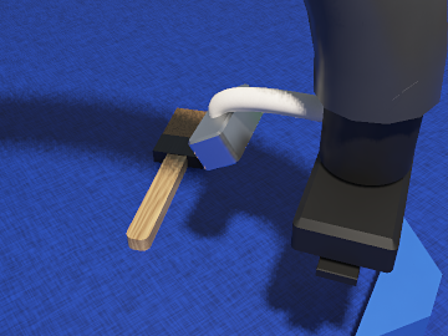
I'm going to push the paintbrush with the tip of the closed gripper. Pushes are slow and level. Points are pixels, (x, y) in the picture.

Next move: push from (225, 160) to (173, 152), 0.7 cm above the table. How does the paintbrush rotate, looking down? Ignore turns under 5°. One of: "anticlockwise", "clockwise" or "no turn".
anticlockwise
